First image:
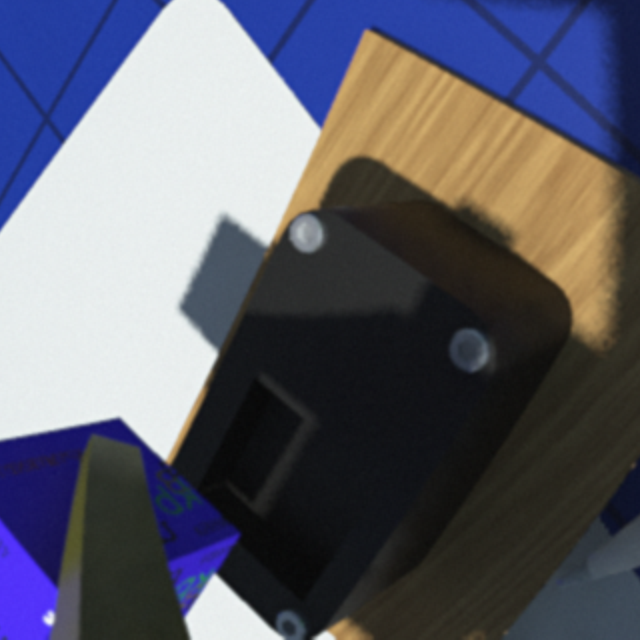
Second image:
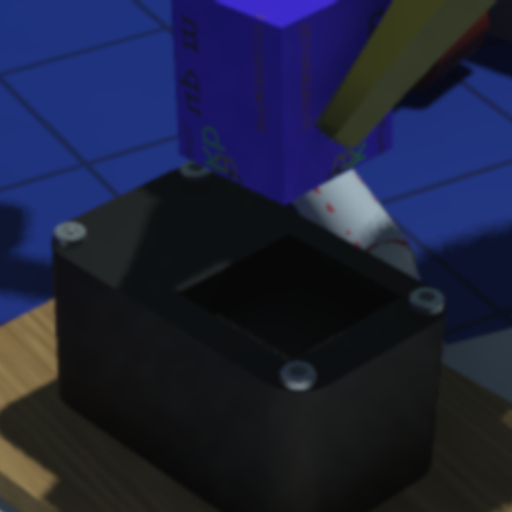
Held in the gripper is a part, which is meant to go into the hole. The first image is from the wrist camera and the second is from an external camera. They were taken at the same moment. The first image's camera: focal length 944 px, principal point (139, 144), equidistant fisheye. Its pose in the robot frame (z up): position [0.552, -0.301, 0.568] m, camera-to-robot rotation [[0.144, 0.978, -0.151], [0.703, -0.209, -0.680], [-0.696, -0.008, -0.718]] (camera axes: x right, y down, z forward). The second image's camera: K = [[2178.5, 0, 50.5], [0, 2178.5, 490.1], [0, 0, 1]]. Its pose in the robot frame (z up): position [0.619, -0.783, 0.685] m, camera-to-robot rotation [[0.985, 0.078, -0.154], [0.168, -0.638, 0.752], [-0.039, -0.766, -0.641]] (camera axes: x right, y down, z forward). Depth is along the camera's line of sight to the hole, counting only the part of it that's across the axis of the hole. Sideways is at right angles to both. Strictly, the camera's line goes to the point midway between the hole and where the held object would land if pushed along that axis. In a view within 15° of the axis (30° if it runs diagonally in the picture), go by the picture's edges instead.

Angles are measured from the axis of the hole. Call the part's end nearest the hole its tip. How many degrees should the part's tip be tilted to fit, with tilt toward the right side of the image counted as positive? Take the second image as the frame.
-3°
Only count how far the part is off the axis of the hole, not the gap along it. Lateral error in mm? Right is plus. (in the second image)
-1.9 mm
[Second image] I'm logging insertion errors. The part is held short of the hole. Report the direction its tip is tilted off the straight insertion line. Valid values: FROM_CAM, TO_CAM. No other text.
TO_CAM
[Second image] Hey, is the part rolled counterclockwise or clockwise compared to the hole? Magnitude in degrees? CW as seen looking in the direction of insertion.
0°
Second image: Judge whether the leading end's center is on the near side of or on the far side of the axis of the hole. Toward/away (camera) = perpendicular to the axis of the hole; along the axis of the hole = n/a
near side
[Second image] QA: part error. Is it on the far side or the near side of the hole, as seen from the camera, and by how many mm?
Near side, 2.1 mm
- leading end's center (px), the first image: (141, 536)
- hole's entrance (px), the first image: (279, 492)
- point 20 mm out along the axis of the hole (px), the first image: (212, 522)
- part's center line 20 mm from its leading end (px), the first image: (52, 565)
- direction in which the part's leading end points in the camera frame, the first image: [0.67, 0.07, 0.74]
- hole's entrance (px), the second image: (289, 294)
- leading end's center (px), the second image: (284, 151)
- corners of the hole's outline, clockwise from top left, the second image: (177, 293), (289, 233), (402, 296), (289, 361)
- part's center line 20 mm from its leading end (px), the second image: (283, 57)
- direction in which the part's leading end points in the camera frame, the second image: [0.08, 0.79, 0.60]
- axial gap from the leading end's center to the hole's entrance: 35.2 mm
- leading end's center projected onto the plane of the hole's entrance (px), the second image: (279, 300)
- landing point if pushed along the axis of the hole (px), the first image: (269, 483)
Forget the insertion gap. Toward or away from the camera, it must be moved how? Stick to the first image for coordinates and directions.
Toward the camera
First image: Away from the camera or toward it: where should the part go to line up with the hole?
Toward it
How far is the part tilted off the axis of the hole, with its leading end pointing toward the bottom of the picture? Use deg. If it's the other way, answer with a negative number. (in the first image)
2
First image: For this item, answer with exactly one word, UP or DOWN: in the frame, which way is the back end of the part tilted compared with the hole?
UP
